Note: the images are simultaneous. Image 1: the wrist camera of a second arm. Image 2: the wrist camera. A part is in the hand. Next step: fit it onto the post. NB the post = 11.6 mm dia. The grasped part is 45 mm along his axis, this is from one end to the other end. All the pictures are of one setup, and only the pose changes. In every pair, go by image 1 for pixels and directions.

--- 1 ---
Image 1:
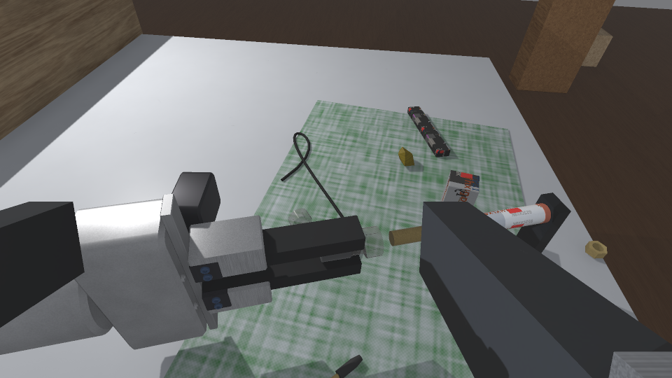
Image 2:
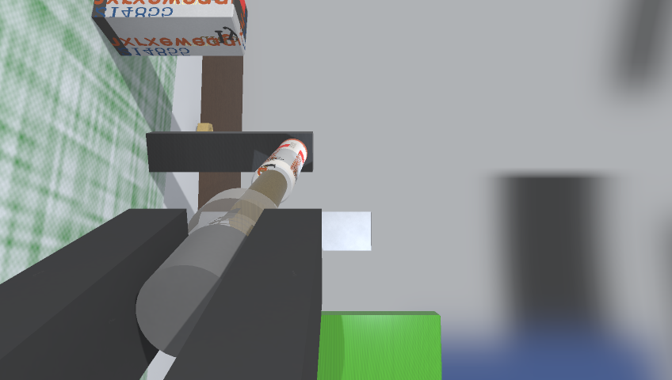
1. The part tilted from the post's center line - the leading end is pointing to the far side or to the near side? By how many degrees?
0 degrees

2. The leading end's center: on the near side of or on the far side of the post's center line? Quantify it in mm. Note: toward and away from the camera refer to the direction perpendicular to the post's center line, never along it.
0.0 mm

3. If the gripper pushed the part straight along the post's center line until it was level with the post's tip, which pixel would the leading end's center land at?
[391, 238]

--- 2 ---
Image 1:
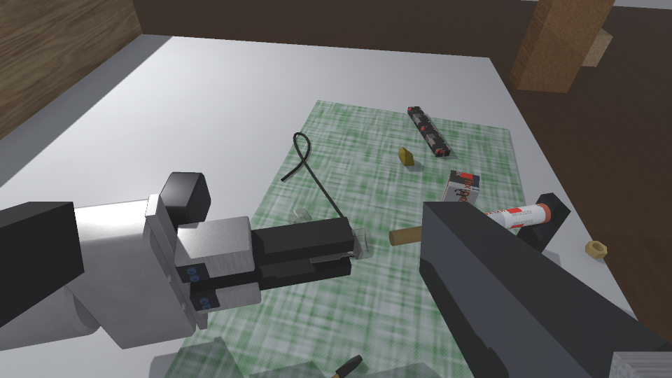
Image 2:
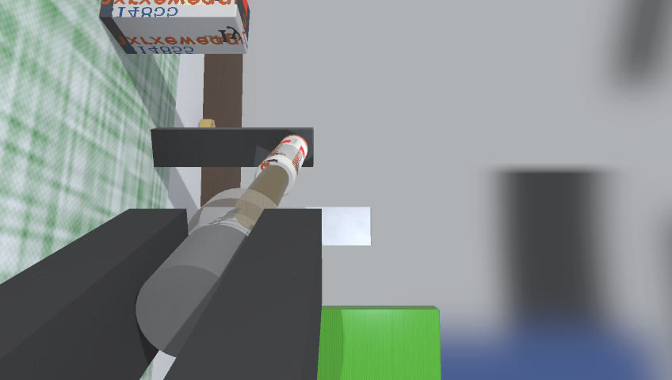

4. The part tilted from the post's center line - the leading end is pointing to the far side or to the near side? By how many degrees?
0 degrees

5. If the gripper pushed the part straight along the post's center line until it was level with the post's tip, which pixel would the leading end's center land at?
[391, 238]

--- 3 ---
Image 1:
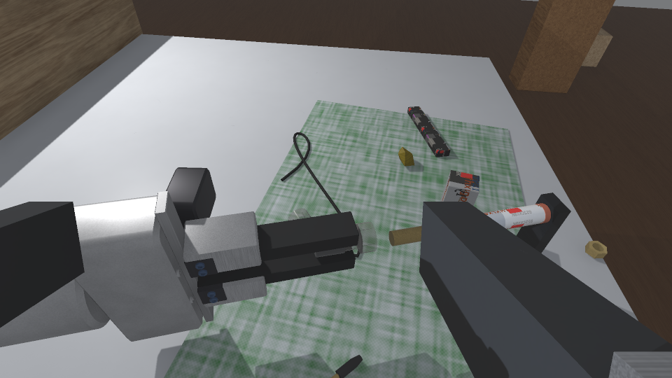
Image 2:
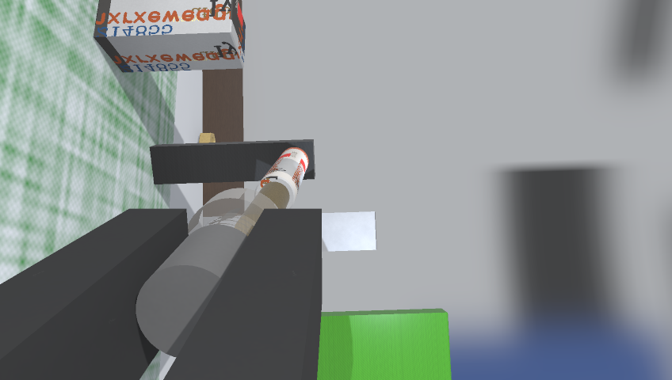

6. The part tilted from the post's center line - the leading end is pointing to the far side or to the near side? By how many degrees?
0 degrees

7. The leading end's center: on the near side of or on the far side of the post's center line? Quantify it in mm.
far side, 3.4 mm

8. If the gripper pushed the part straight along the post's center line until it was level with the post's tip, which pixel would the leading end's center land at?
[389, 233]

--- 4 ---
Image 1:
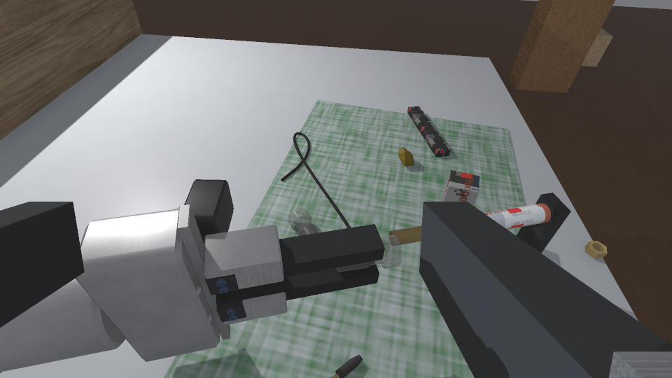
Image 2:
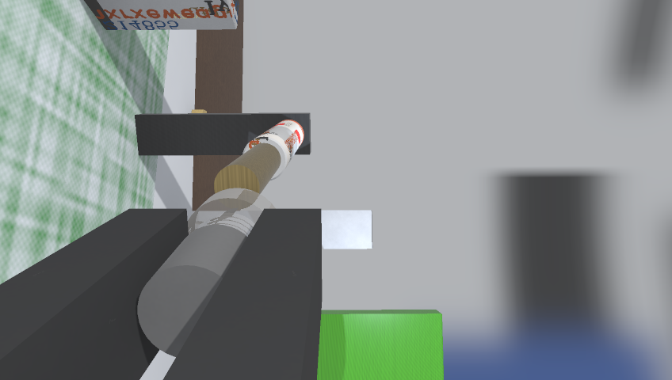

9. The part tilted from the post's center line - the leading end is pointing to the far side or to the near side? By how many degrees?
far side, 1 degree

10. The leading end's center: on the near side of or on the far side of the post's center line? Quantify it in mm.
near side, 6.6 mm

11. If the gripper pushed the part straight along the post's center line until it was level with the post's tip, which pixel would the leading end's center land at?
[396, 250]

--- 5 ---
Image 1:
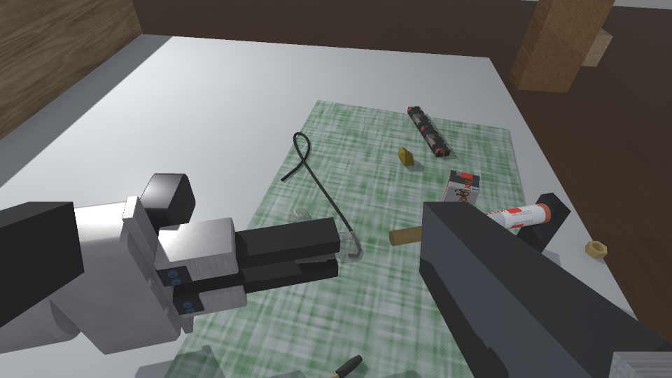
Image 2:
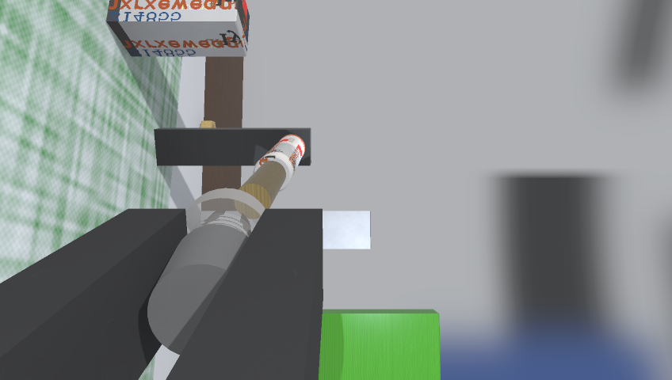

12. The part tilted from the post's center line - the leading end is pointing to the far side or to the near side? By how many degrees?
far side, 6 degrees

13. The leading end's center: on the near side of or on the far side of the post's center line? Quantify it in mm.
far side, 0.7 mm

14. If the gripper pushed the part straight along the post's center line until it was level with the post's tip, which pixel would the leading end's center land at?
[391, 240]
